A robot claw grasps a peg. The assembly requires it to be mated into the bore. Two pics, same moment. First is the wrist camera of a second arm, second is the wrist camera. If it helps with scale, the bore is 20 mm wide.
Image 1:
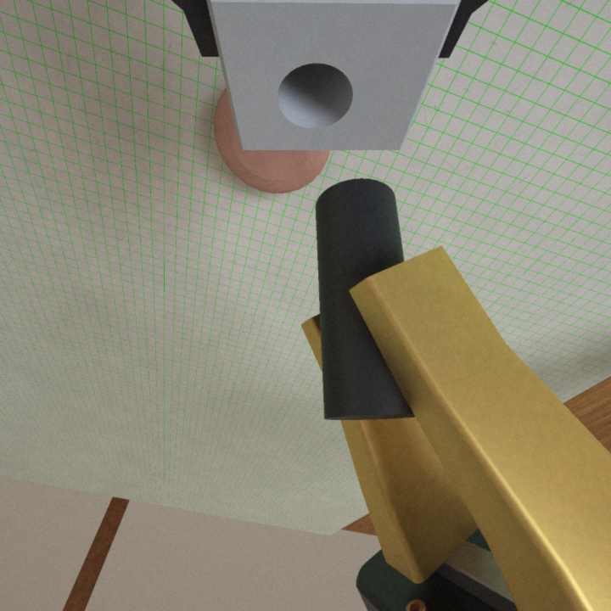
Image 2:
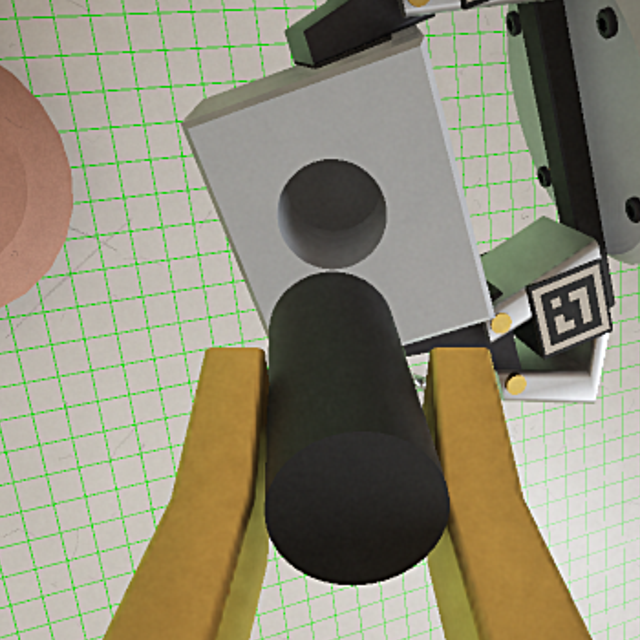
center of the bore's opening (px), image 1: [315, 99]
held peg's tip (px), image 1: [354, 205]
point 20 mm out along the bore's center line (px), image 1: [316, 162]
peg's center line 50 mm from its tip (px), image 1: [373, 416]
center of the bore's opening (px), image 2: [332, 216]
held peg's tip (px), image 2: [331, 332]
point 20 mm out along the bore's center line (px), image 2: [330, 250]
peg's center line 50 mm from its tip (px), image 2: [357, 512]
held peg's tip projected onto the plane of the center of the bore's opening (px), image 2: [334, 267]
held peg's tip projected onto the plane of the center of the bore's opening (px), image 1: [348, 107]
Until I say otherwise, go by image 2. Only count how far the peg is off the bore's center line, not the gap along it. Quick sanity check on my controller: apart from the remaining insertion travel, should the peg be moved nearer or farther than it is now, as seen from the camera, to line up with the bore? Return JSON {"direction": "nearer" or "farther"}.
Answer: {"direction": "nearer"}
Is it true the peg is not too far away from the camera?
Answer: No
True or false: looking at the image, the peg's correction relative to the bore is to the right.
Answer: False
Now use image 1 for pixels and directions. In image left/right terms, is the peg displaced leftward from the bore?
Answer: No
